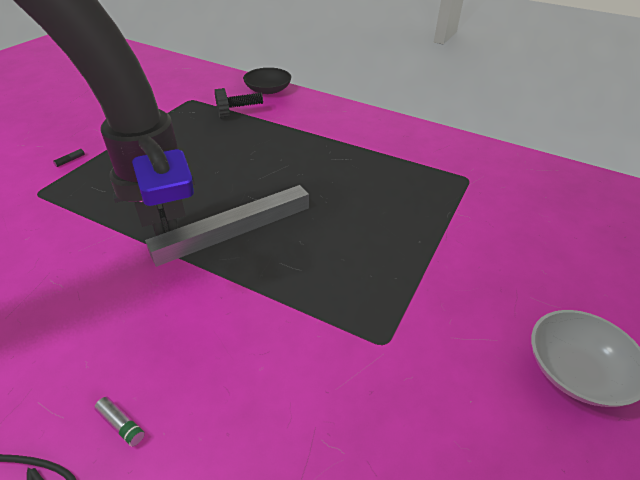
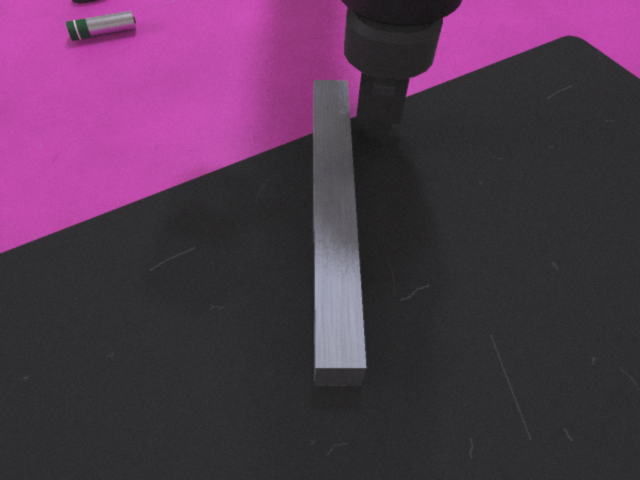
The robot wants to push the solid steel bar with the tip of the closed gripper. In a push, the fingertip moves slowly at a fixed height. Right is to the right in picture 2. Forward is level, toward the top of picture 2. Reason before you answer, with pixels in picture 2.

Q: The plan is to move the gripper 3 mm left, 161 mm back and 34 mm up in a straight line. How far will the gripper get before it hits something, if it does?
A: Path of the gripper's tip: (376, 125) to (400, 317)
Height above the table: 9 mm to 44 mm
Nothing is in the way.
Answer: All the way
